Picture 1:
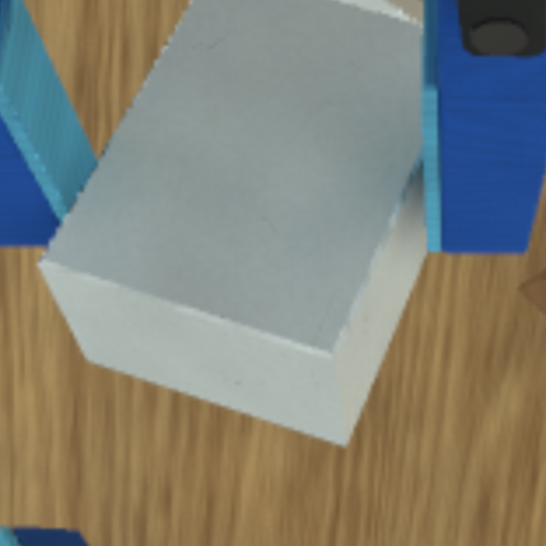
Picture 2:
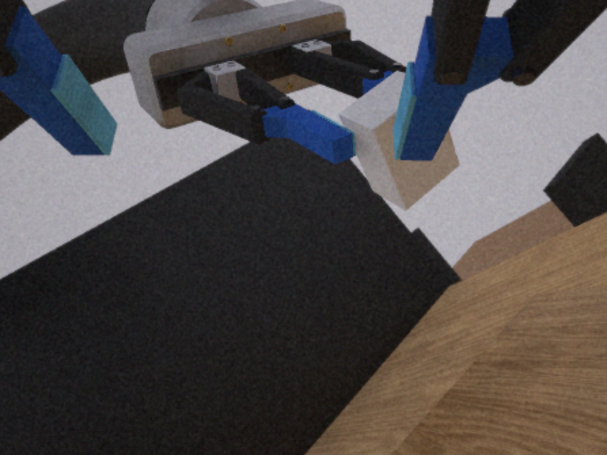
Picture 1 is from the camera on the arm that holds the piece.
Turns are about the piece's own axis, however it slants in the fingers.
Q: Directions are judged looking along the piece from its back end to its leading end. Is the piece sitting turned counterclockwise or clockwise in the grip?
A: Clockwise
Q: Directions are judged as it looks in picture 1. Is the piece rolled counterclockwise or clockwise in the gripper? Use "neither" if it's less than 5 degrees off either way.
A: Clockwise
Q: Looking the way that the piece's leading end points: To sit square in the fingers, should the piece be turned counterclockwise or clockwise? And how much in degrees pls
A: Counterclockwise, 18 degrees
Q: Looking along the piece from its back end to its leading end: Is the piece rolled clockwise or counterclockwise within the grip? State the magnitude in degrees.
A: Clockwise, 18 degrees
